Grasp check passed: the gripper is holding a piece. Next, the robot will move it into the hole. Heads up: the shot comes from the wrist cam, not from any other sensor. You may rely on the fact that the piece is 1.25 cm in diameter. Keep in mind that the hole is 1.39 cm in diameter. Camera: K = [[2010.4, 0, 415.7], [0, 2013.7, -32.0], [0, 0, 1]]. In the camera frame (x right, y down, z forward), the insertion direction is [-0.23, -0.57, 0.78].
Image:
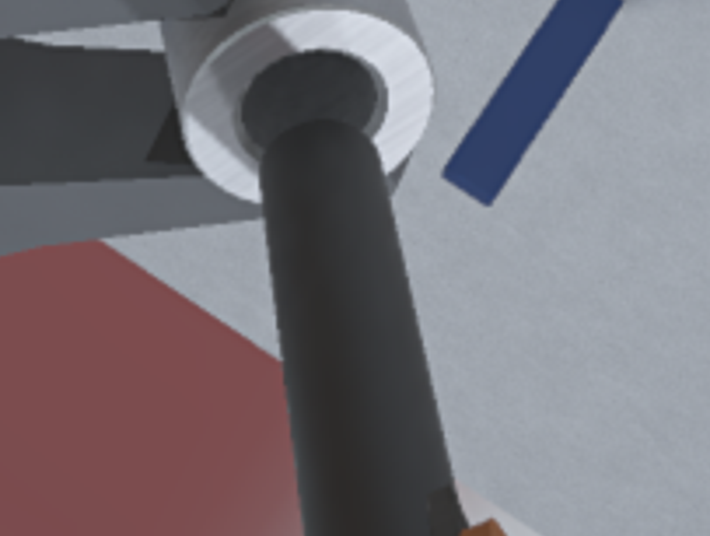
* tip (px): (320, 172)
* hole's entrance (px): (311, 111)
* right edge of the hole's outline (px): (377, 90)
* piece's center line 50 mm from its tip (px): (382, 522)
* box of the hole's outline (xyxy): [242, 56, 379, 164]
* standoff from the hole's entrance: 3 mm
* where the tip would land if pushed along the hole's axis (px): (314, 152)
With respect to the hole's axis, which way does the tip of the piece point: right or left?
right
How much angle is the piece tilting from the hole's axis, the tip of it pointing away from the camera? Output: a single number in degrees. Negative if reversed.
9
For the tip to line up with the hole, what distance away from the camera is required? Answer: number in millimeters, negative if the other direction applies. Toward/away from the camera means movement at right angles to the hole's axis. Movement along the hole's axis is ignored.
-5
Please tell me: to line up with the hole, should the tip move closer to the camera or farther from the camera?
closer
